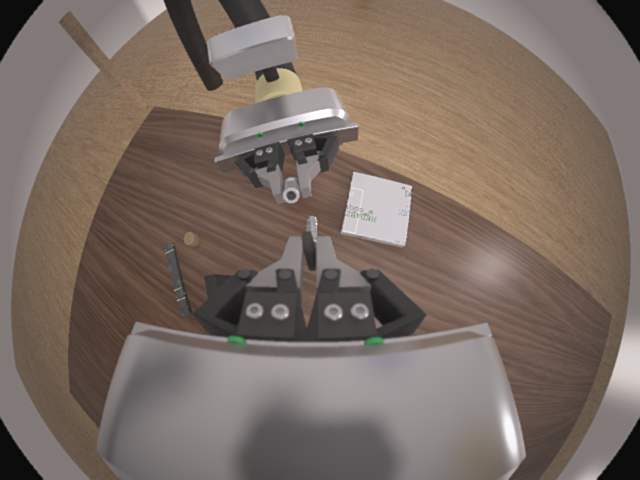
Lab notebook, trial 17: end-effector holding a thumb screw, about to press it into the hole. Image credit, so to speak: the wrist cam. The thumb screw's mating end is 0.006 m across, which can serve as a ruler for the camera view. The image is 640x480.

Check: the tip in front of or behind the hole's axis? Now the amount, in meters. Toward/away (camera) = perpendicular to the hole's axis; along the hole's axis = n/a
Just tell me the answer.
behind, 0.0039 m
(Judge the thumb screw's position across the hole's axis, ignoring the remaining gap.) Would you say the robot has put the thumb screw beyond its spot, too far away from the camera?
Yes
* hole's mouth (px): [291, 195]
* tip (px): [311, 220]
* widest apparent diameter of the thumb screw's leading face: 10 px
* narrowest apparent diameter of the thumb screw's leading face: 9 px
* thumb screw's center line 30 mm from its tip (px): [310, 250]
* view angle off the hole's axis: 21°
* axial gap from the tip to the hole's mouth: 0.0293 m
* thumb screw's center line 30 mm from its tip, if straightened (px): [314, 250]
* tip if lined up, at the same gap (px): [289, 214]
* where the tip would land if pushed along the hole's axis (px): [309, 201]
